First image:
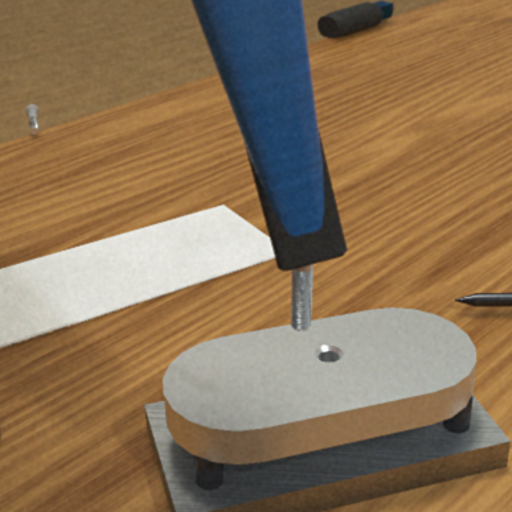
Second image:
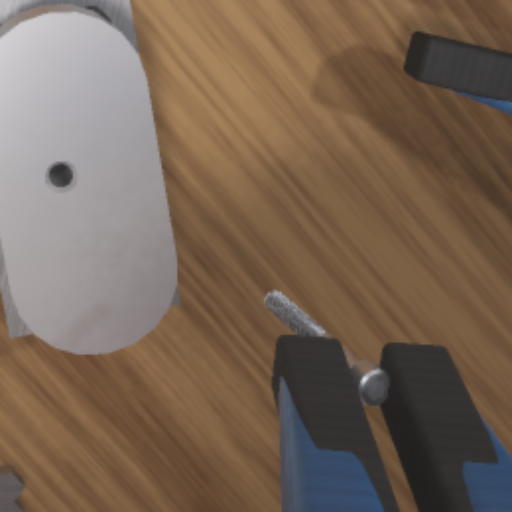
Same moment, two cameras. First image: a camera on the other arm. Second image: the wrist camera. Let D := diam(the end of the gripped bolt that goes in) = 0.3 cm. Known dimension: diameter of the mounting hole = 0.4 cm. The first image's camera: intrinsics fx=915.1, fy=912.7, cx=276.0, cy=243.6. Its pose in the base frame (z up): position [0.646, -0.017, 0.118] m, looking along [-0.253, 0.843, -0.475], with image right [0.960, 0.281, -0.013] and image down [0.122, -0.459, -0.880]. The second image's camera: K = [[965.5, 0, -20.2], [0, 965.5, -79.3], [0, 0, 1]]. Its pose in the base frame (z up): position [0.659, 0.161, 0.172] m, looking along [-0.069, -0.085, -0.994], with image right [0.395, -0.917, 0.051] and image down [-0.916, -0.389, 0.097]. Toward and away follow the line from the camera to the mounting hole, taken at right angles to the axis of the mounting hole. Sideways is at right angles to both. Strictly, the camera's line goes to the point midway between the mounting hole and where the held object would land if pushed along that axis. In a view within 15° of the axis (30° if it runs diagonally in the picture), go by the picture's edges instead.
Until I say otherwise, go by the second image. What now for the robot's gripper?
Tilt the gripped bolt's back end 10° to the left and 7° nearer to the camera, pivoting on its tip. Shift the gripped bolt 19 mm to the left and 21 mm nearer to the camera. Then guide it straight in.
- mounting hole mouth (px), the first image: (328, 353)
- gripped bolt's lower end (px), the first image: (301, 324)
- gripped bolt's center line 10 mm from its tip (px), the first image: (302, 274)
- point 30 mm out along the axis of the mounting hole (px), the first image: (331, 208)
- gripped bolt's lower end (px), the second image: (273, 300)
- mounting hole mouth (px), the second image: (61, 177)
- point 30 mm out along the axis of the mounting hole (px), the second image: (91, 258)
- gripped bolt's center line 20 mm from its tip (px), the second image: (365, 379)
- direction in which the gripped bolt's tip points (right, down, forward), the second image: [-0.26, -0.10, 0.96]
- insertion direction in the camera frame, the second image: [-0.05, -0.10, 0.99]
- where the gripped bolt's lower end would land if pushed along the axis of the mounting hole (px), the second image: (220, 227)
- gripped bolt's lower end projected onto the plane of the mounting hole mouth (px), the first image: (301, 454)
